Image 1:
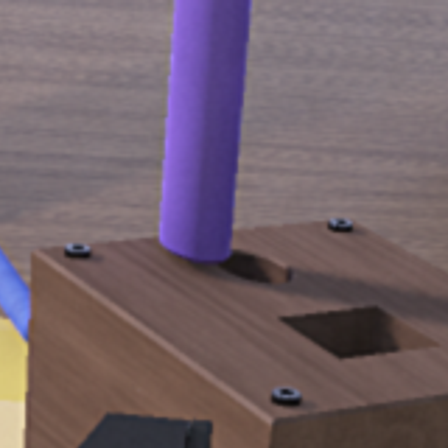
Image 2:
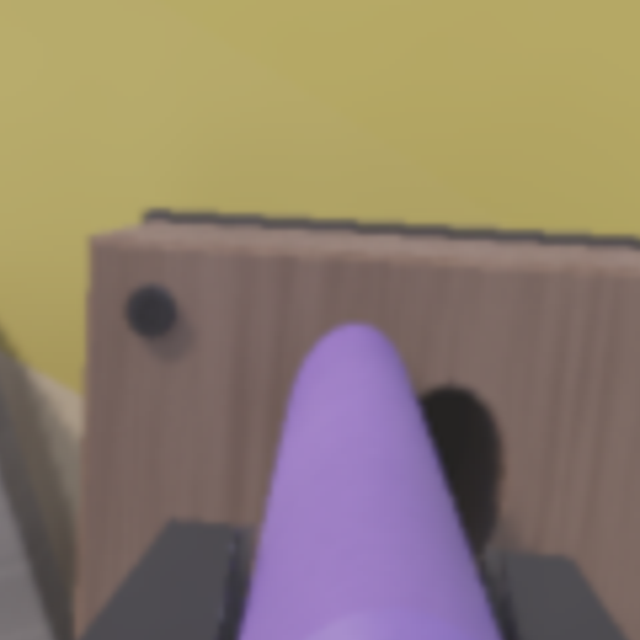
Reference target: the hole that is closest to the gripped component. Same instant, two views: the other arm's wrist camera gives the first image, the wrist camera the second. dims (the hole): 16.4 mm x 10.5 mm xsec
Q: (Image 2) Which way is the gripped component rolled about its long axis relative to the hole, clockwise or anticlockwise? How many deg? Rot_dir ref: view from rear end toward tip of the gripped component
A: clockwise, 2°
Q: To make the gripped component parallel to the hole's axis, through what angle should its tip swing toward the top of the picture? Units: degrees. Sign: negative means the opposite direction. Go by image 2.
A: 0
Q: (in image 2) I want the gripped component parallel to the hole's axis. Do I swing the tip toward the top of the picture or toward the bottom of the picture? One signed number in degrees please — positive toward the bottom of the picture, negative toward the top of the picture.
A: 0
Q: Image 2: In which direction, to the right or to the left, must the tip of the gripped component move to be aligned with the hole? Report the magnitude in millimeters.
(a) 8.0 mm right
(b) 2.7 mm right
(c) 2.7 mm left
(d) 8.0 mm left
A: a
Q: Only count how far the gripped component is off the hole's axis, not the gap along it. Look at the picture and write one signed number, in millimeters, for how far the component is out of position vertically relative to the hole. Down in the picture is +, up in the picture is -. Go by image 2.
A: -5.4 mm
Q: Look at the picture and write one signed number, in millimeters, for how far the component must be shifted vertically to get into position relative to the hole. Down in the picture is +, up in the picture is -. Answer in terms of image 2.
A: +5.4 mm
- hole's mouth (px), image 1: [253, 266]
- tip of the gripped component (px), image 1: [194, 250]
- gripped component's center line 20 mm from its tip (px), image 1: [203, 124]
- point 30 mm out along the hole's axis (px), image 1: [271, 74]
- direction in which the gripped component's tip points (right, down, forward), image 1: [-0.07, 0.85, 0.52]
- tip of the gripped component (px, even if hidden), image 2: [348, 423]
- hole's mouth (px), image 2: [441, 487]
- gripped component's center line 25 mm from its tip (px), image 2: [350, 471]
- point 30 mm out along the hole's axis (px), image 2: [469, 561]
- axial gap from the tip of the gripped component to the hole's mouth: 1.7 mm
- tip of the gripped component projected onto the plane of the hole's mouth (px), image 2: [348, 420]
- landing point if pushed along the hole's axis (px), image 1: [193, 261]
